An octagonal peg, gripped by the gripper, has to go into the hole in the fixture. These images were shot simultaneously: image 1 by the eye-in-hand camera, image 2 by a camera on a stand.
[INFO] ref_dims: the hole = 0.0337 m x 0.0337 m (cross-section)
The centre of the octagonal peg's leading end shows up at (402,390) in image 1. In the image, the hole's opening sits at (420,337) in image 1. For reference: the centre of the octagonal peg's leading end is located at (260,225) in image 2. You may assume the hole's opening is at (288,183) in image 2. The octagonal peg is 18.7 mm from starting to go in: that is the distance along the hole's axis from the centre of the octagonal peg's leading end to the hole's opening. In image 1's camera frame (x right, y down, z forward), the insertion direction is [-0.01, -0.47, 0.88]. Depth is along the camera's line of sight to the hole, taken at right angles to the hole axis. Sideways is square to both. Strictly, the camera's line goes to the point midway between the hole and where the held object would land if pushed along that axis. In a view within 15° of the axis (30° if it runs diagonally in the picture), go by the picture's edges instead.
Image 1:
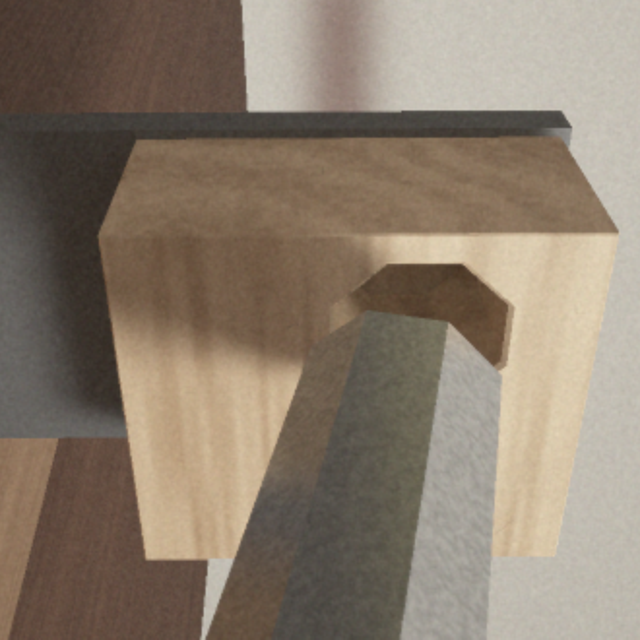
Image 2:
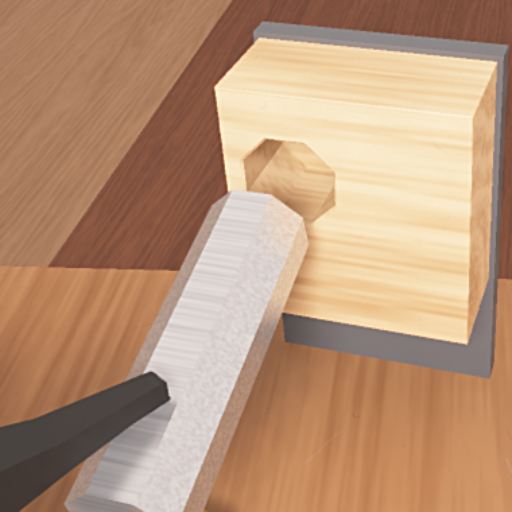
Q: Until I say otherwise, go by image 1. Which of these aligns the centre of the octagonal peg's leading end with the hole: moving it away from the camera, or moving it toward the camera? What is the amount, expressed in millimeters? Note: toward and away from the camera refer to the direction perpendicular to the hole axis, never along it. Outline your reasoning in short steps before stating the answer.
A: Image 1: tip at (402,390), hole at (420,337)
Image 2: tip at (260,225), hole at (288,183)
Let g be the gap along the axis, d the offset away from image 1's camera, and s the offset to the right in image 1
s ≈ -4.8 mm
In image 1 it looks 8.5 mm out along the axis: 0.64 g + 0.77 d + 0.02 s = 8.5
In image 2 it looks 16.9 mm out along the axis: 0.63 g - 0.52 d - 0.57 s = 16.9
Solving: g = 18.8 mm, d = -4.5 mm
Answer: Away, 4.5 mm
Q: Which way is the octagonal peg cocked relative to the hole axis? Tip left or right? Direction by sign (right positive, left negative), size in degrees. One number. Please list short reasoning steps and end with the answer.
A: Tip at (402,390)
30 mm back along its center line: (373,532)
If it were straight, that would be at (423,535)
The difference has a component of 49.5 px left
At about 6.91 px/mm, that's 49.5 / 6.91 = 7.2 mm
Its tail end leans asin(7.2 / 30) = 14° that way, so its tip points right
Answer: 14
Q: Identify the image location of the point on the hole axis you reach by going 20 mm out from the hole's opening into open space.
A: (433,410)
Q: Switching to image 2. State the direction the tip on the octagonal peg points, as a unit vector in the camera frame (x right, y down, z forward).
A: [0.25, -0.71, 0.65]
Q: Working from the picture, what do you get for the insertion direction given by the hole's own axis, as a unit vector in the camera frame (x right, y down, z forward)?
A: [0.28, -0.53, 0.80]
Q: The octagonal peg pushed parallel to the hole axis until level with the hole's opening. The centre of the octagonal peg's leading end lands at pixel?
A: (280,195)
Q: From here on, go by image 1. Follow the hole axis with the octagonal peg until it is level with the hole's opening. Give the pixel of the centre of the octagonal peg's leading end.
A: (392,323)
